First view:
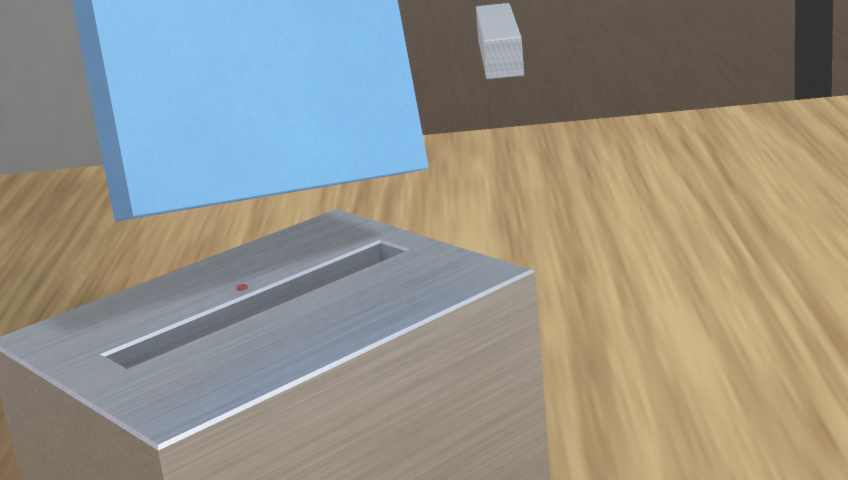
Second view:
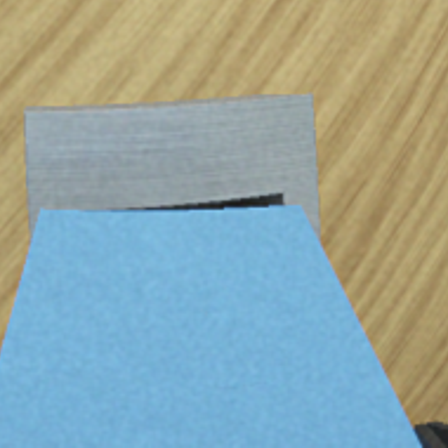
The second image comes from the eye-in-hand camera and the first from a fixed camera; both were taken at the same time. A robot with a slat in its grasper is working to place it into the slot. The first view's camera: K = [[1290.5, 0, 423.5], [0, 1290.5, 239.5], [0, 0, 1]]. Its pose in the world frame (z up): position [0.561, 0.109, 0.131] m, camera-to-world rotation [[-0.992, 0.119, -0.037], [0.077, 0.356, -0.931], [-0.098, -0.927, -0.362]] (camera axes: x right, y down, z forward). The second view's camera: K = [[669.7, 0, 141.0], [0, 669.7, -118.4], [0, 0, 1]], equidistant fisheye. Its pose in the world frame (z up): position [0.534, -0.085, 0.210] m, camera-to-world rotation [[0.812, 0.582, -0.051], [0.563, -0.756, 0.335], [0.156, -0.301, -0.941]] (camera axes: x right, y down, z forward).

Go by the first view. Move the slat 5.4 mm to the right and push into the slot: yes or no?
No. That move goes the wrong way. Tilt the slat's rear end 2° to the right and 20° nearer to the camera, pivoting on its tip. Shift the slat 5.4 mm to the left. Then slide it straight in.
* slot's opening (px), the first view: (265, 298)
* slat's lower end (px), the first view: (282, 193)
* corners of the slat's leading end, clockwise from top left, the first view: (114, 221), (133, 217), (428, 168), (405, 173)
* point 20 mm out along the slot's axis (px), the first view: (248, 187)
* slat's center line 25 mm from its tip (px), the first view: (254, 43)
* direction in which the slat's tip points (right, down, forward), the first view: [0.18, 0.98, 0.03]
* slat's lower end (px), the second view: (171, 223)
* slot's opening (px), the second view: (174, 220)
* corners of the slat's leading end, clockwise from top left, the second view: (40, 208), (300, 204), (297, 229), (42, 234)
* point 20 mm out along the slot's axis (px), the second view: (193, 237)
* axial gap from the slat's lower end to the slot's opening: 18.2 mm
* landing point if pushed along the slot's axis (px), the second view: (156, 209)
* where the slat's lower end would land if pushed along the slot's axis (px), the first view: (297, 294)
